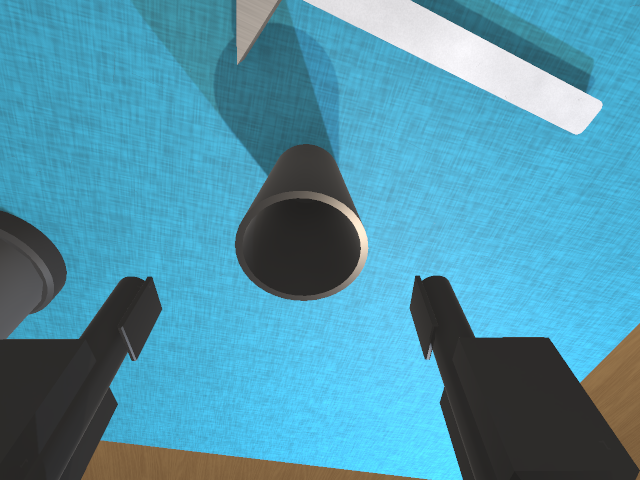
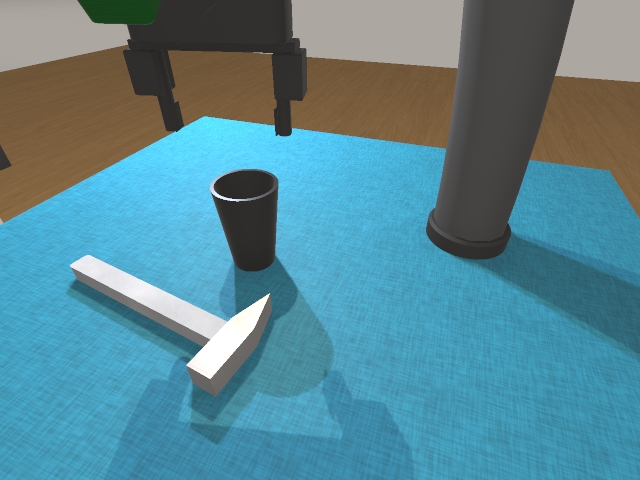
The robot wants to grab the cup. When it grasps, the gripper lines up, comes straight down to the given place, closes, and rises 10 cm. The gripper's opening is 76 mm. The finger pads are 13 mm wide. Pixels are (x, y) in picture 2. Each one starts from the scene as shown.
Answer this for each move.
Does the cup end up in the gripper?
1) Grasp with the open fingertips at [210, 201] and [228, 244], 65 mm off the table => No
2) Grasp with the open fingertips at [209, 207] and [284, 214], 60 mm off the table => Yes
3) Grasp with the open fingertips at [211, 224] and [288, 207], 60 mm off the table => Yes
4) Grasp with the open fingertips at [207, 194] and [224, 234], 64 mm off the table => No
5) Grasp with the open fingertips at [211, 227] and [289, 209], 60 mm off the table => Yes
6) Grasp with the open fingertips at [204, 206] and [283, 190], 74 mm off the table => Yes
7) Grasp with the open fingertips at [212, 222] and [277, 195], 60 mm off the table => Yes
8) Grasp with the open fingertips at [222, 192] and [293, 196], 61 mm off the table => No
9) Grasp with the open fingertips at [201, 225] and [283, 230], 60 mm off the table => No
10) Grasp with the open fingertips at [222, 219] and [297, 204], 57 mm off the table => No
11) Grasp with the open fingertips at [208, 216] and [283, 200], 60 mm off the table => Yes
